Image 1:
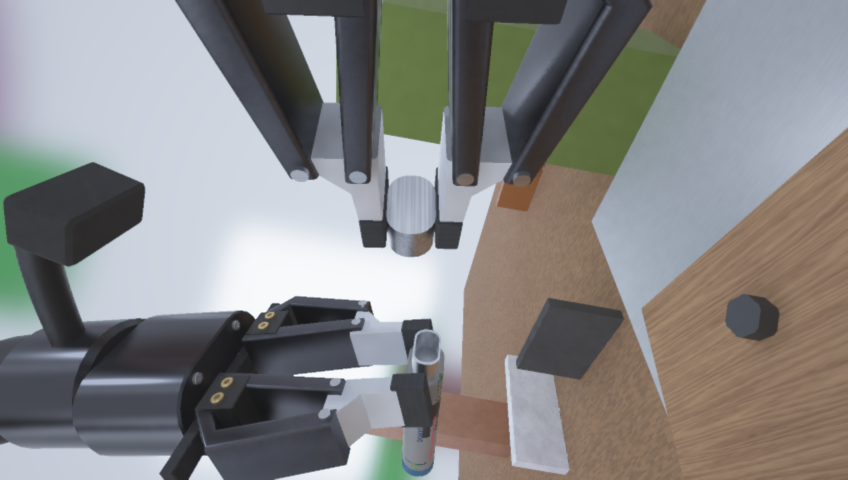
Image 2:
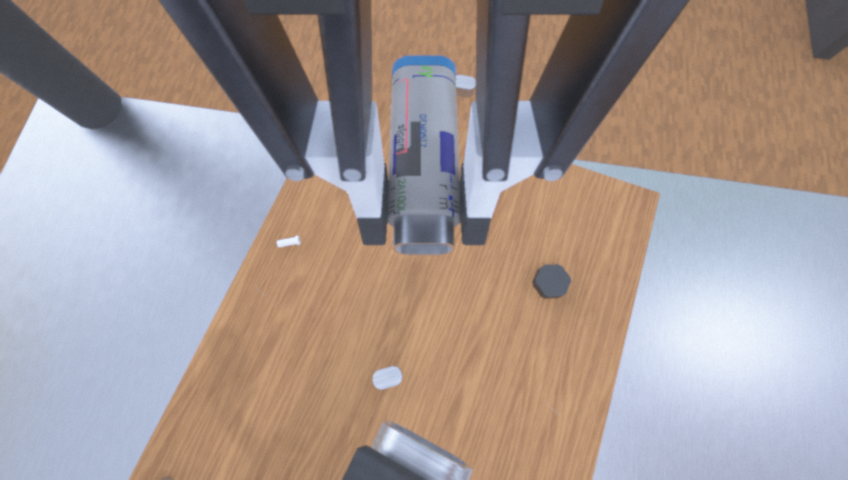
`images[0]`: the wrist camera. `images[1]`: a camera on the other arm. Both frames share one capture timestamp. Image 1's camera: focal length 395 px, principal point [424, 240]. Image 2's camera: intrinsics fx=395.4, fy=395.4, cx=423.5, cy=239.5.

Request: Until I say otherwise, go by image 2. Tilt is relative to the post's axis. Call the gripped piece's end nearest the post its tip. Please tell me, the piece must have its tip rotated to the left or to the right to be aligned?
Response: To the left.
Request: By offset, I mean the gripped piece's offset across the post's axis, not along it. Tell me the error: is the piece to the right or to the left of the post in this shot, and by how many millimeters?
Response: To the right, 0.9 millimeters
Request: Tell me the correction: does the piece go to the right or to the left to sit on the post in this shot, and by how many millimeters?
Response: To the left, 0.9 millimeters
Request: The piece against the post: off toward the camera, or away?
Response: toward the camera
